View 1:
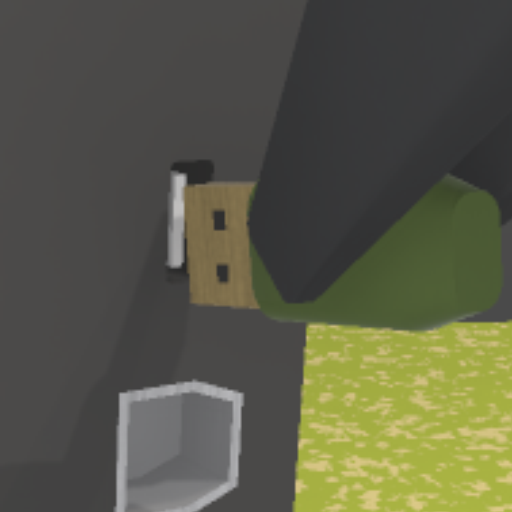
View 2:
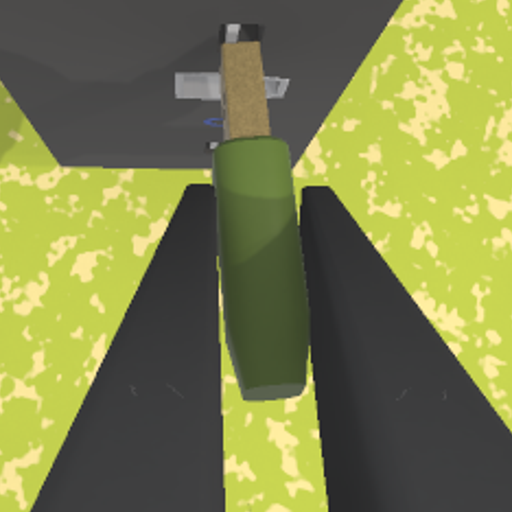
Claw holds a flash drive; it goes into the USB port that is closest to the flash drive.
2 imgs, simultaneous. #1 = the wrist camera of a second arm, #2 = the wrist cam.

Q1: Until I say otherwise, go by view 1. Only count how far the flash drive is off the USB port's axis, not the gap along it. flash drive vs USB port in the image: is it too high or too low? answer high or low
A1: low
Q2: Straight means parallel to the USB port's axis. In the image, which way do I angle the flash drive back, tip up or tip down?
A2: Tip up
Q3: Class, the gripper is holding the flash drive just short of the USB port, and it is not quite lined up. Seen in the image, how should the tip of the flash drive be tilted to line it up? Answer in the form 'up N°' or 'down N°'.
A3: up 12°
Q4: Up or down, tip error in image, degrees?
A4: Down 12°
